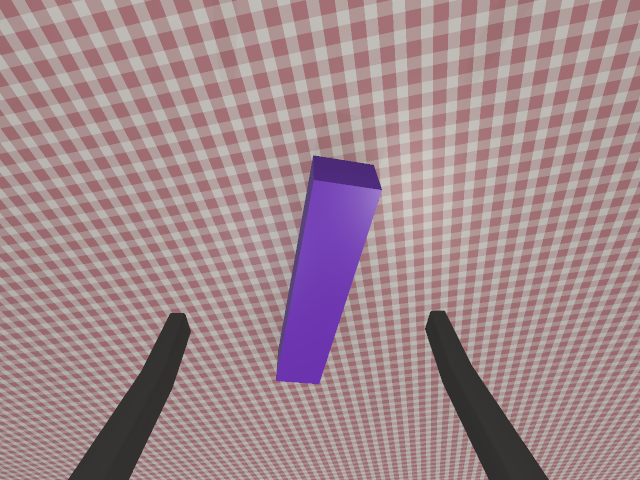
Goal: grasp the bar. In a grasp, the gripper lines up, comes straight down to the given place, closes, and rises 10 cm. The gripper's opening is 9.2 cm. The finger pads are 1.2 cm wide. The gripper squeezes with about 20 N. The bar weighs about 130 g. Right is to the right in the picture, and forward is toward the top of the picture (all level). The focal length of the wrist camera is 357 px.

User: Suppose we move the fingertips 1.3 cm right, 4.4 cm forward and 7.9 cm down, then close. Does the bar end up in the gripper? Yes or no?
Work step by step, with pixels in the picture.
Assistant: Open fingertips: (238, 132) and (427, 133)
Their height above the table: 0.4 cm
Way in: clear.
Between the pads: nothing. They close 0.8 cm to the side of it.
Answer: No
